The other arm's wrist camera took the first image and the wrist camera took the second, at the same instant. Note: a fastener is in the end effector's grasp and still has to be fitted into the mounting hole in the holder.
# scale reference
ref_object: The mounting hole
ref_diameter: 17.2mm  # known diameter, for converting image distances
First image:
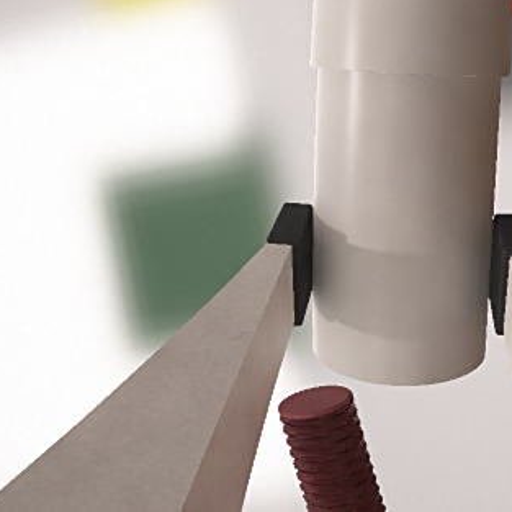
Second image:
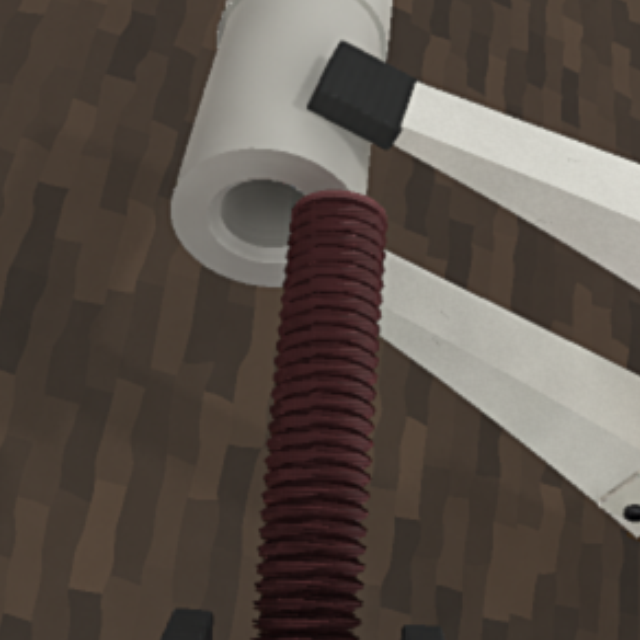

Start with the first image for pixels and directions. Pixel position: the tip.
(314,398)

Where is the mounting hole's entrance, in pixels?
(399,348)

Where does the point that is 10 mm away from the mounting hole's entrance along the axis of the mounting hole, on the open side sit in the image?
(398,391)

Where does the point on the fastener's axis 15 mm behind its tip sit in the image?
(332,464)

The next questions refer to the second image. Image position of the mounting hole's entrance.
(265,222)

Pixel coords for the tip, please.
(339,213)

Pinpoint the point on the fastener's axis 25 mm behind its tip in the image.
(327,355)

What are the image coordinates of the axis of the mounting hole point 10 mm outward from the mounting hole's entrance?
(258,263)

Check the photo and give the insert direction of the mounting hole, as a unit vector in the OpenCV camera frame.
[0.03, -0.83, 0.56]

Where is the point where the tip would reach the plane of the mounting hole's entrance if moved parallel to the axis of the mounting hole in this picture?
(344,177)

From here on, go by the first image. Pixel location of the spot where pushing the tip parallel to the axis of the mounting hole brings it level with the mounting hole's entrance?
(313,359)

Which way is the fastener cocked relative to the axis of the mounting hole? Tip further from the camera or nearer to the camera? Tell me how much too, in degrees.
8° further

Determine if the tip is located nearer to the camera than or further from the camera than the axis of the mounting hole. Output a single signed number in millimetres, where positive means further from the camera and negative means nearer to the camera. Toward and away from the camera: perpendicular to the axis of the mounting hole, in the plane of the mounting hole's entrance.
-6.7

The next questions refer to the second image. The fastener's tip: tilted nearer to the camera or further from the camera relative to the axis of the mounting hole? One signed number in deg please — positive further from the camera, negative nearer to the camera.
-15

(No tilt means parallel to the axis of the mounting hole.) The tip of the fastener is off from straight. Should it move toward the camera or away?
away
